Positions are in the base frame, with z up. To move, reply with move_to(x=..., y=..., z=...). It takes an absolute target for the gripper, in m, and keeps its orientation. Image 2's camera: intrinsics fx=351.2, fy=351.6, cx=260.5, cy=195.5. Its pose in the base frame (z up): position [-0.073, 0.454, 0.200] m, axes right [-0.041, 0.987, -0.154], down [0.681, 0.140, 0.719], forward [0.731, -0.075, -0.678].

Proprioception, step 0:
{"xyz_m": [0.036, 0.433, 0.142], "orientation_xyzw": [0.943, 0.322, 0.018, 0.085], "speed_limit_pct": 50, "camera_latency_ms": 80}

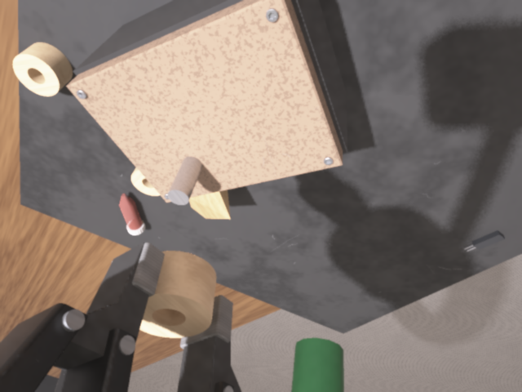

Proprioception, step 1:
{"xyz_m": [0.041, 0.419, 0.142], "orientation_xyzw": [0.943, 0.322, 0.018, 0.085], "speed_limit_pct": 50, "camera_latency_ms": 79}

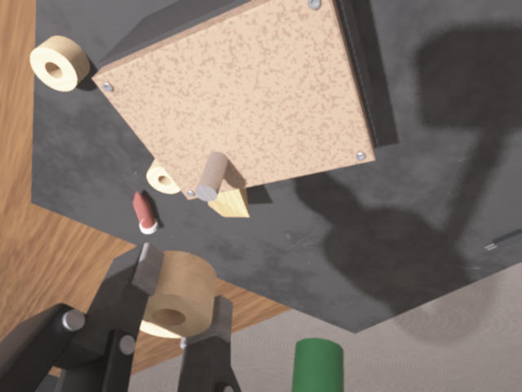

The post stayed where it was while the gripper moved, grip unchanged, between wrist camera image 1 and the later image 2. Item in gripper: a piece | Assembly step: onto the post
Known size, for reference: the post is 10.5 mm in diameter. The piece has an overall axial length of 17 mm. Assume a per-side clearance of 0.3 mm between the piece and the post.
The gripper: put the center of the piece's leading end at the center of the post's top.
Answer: move_to(x=0.044, y=0.418, z=0.098)
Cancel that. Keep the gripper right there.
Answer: move_to(x=0.041, y=0.419, z=0.142)
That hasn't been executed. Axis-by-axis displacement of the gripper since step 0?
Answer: [0.005, -0.014, 0.000]
